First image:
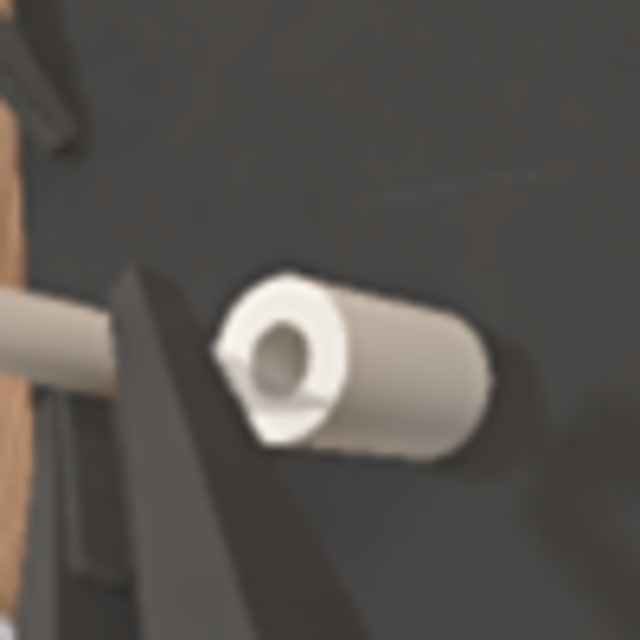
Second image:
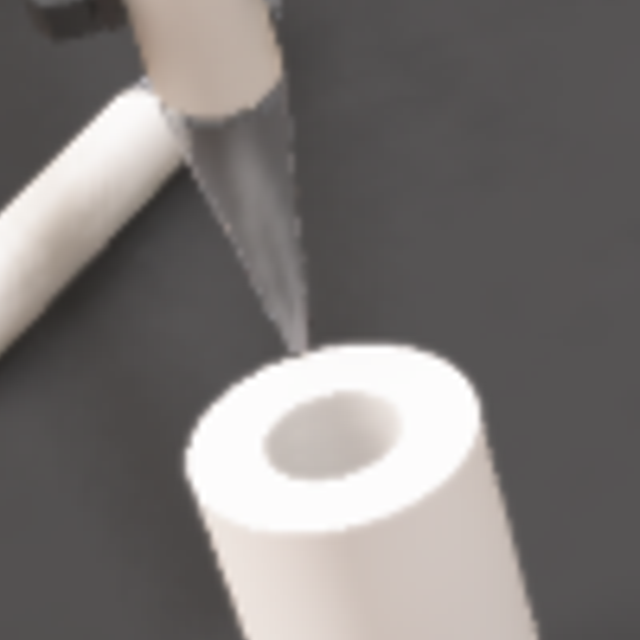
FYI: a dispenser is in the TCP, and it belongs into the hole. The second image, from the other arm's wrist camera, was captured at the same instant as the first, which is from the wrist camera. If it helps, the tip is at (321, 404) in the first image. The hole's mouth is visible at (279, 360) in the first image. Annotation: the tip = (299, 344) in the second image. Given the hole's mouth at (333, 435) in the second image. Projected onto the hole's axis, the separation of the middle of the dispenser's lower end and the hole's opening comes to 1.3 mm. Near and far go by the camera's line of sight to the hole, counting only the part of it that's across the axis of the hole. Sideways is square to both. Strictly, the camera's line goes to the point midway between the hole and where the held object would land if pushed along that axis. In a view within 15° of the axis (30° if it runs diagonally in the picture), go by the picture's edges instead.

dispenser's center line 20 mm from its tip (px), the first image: (206, 378)
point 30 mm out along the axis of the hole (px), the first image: (113, 329)
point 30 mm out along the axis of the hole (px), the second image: (224, 78)
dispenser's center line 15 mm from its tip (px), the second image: (251, 186)
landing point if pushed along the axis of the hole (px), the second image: (303, 359)
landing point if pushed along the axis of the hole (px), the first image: (327, 405)

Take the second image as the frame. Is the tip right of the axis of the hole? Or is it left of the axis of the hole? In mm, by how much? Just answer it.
0.4 mm left

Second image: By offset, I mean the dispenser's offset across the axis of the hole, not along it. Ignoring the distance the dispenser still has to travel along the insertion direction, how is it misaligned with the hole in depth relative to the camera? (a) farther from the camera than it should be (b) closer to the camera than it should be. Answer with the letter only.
a

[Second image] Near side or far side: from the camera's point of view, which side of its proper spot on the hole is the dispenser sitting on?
Far side

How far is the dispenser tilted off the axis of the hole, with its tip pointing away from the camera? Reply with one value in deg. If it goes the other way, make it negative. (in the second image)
5

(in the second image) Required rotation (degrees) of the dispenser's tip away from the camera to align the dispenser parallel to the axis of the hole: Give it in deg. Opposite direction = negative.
-5

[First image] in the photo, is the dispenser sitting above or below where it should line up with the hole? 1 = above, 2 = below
2

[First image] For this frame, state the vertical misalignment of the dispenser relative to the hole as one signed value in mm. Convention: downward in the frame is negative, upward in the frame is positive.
-4.6 mm
